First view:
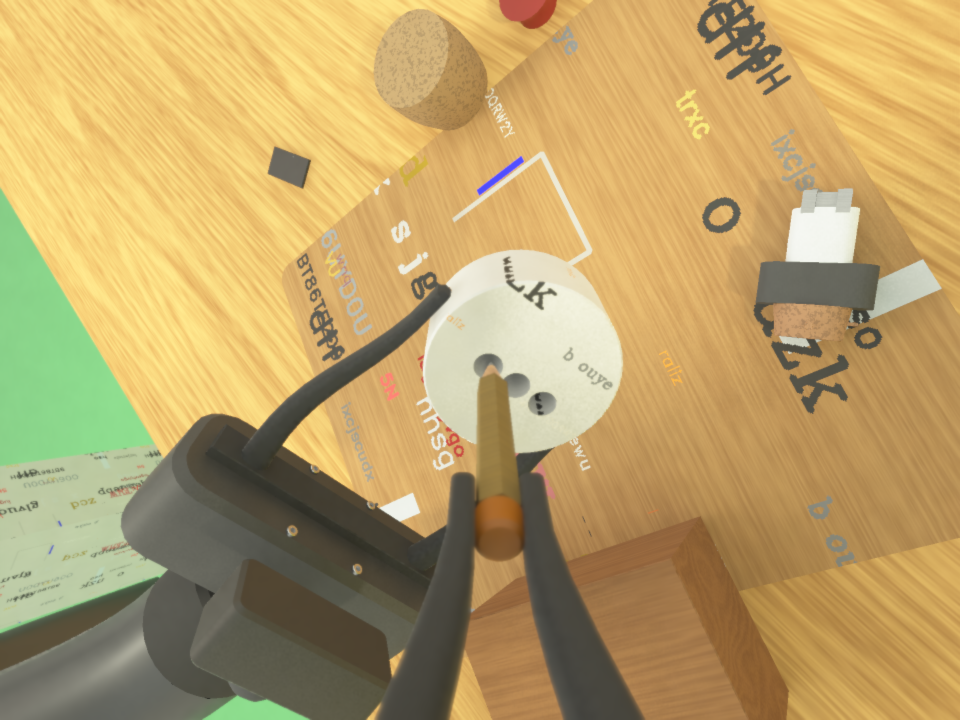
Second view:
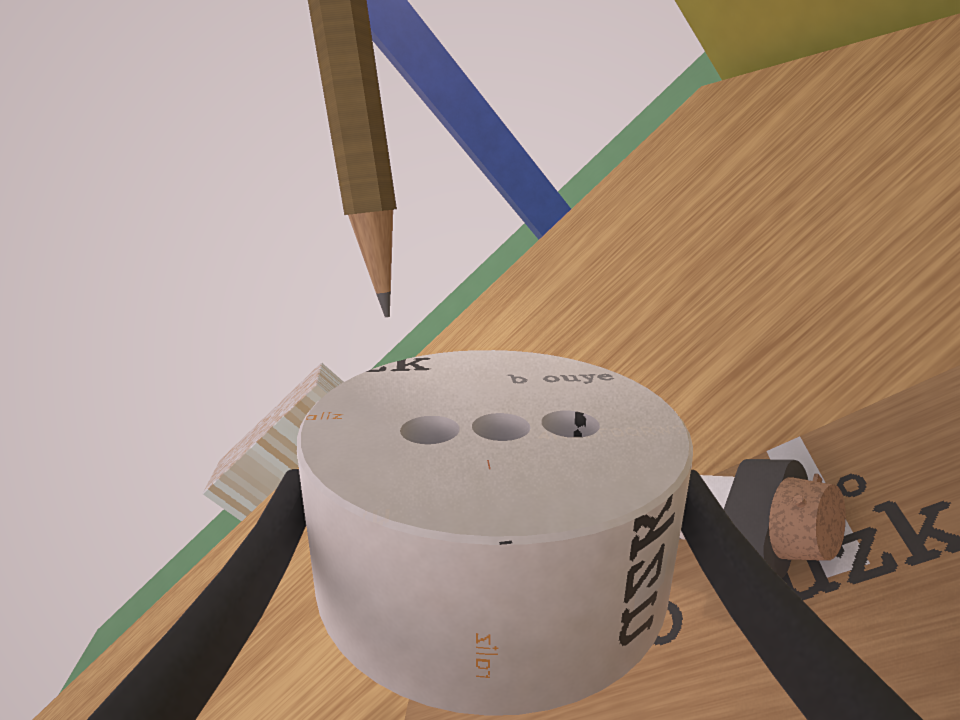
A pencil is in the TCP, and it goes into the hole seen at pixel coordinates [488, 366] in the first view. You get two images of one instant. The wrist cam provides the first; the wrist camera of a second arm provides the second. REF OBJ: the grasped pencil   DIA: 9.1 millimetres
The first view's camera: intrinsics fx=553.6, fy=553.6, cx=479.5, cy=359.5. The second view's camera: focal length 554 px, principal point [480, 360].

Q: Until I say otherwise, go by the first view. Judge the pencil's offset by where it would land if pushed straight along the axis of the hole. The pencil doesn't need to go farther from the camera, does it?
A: Yes, it does.
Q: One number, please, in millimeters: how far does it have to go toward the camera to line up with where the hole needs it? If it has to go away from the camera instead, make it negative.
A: -11.7 mm
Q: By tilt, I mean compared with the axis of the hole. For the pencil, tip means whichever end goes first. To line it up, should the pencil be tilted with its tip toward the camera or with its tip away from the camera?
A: Tilt it 9° with its tip toward the camera.
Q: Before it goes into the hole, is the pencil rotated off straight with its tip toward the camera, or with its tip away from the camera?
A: It's rotated with its tip away from the camera.
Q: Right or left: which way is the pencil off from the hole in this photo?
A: It's off to the right.
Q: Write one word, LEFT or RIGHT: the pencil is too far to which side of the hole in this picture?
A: RIGHT
